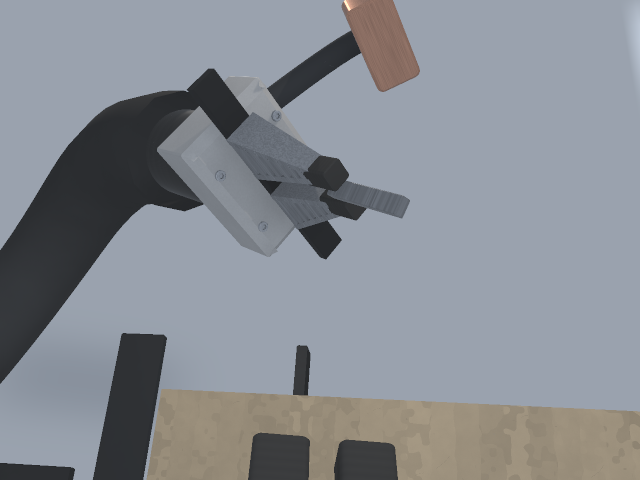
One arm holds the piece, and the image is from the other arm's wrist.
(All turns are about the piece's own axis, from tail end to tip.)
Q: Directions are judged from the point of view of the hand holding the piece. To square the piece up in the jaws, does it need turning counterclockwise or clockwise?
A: counterclockwise
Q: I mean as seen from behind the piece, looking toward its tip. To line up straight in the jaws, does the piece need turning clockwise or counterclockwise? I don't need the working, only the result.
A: counterclockwise
